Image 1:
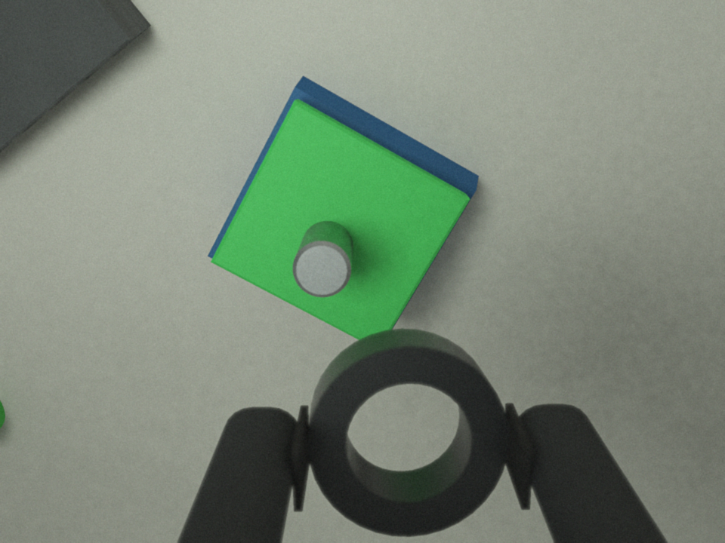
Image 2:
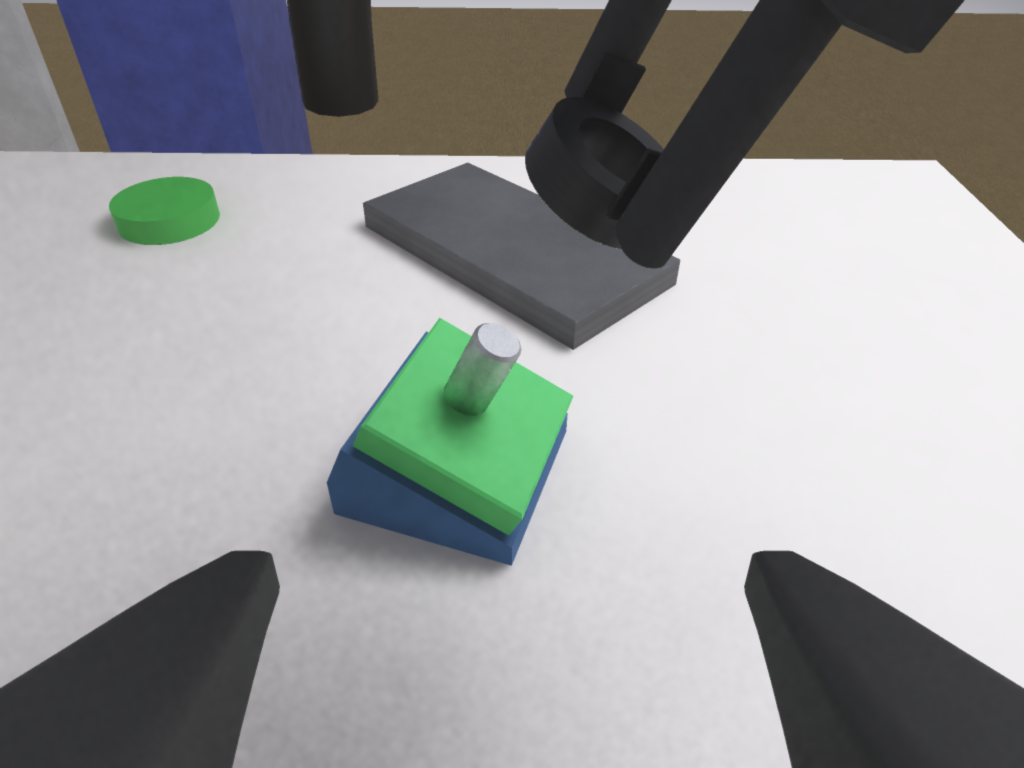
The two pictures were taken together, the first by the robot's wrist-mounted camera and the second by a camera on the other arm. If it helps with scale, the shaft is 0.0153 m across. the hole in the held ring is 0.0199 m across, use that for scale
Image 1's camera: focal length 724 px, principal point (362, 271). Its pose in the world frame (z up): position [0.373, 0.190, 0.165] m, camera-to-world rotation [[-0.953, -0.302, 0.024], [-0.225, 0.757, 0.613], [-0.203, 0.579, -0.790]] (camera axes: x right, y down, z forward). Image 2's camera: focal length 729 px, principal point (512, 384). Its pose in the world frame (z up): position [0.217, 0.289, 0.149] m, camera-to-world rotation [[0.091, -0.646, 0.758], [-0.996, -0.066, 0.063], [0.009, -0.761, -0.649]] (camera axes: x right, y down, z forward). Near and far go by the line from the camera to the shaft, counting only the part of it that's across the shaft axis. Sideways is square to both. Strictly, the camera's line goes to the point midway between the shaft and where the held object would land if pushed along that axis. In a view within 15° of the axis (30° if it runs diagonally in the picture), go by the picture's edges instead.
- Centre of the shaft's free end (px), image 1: (321, 270)
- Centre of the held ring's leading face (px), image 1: (402, 417)
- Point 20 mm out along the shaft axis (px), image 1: (316, 293)
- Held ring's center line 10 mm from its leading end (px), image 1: (408, 440)
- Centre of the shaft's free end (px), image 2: (499, 339)
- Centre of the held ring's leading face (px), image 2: (590, 193)
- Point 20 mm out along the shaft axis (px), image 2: (526, 292)
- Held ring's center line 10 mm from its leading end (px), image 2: (617, 156)
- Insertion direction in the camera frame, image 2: [-0.39, 0.61, 0.69]
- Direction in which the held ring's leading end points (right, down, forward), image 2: [-0.48, 0.56, 0.68]
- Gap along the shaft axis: 65.9 mm
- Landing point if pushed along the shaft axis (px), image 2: (478, 383)
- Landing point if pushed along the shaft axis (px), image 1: (391, 302)
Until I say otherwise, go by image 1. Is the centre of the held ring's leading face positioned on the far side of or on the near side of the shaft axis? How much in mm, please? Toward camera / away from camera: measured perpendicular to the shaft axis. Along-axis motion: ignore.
7.5 mm to the far side
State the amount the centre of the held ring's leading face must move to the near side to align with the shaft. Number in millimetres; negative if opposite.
+7.5
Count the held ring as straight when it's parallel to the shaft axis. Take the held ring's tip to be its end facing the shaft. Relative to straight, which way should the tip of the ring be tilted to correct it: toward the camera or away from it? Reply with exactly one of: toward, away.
toward
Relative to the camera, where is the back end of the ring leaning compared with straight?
Toward the camera
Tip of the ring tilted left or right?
Left
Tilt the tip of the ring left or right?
Right
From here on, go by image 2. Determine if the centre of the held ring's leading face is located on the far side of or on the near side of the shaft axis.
Near side
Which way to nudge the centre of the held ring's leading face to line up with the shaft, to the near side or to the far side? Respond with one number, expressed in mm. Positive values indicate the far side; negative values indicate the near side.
+19.9
